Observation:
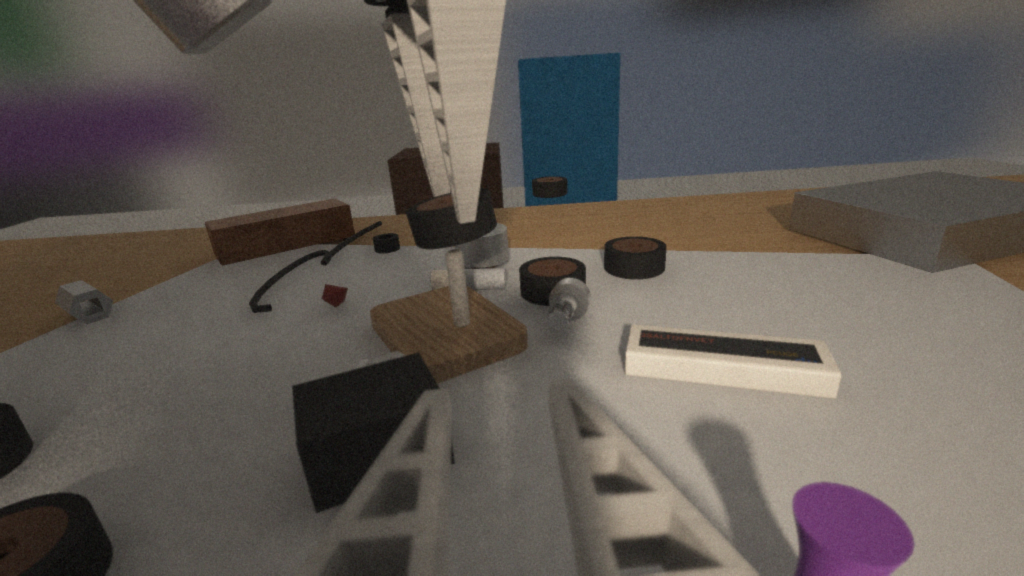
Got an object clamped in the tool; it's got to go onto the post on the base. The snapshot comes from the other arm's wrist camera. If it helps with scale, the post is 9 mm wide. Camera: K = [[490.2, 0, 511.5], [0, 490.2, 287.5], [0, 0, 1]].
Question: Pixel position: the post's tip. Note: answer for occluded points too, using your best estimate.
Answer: (453, 251)

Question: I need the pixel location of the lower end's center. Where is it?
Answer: (456, 234)

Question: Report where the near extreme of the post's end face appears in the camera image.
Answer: (454, 253)

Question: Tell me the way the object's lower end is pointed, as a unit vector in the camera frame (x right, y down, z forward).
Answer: [0.22, 0.90, 0.37]

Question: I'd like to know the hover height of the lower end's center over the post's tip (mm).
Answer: 7 mm

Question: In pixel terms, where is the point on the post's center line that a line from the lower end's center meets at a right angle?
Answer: (452, 237)

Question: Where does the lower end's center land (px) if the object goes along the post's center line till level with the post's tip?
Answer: (458, 247)

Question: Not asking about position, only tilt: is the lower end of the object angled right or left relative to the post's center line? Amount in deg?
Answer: Right, 9°

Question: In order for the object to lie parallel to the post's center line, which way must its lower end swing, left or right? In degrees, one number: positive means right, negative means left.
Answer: -9

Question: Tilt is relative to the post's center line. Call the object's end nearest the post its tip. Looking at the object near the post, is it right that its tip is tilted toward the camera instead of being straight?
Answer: Yes

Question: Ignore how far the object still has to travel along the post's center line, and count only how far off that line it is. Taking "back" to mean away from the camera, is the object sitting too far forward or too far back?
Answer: too far back

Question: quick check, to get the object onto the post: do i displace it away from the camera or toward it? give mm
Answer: toward the camera, 5 mm

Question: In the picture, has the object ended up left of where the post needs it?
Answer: No

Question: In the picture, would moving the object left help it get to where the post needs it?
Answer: Yes

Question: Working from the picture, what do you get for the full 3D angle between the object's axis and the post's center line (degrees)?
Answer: 9°

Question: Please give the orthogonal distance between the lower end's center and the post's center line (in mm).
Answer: 5 mm
